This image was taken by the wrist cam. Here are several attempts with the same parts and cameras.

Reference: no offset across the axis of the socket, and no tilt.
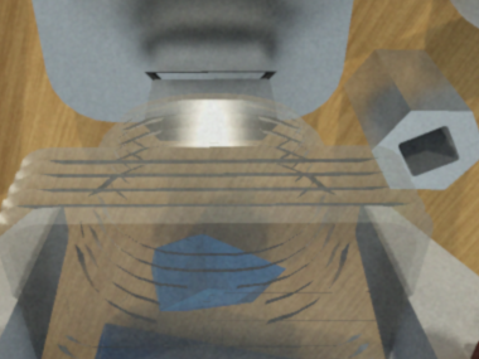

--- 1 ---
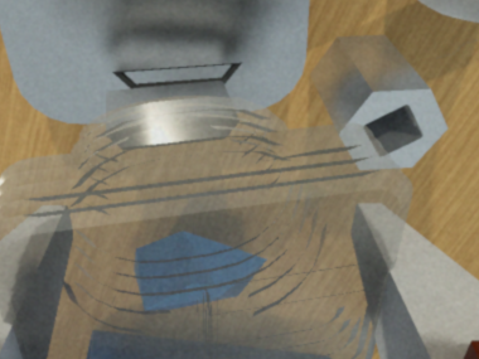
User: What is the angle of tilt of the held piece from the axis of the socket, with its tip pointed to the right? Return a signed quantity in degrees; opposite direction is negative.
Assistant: -6.3

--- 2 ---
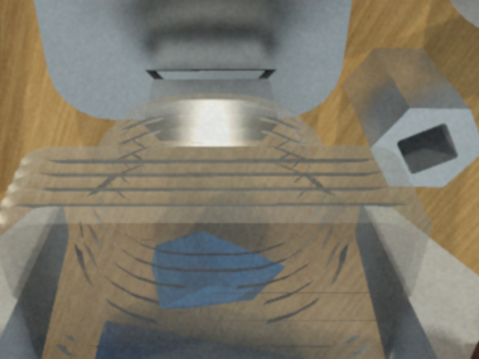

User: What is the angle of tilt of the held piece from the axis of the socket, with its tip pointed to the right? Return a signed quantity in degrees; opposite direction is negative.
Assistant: 0.2

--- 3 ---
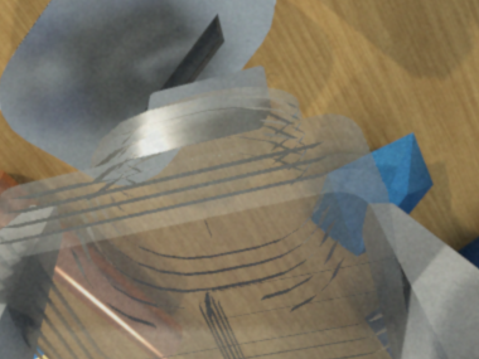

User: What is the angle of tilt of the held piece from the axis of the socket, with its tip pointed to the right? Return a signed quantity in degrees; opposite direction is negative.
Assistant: 11.7

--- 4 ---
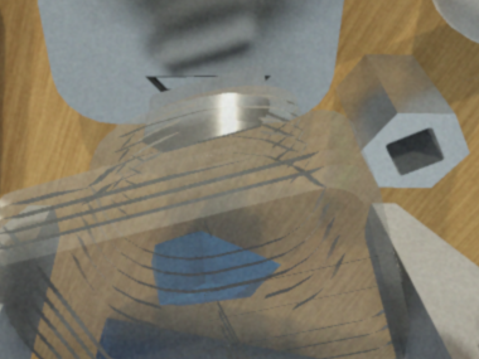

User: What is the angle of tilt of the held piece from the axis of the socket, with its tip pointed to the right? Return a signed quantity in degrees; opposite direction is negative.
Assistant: 0.0
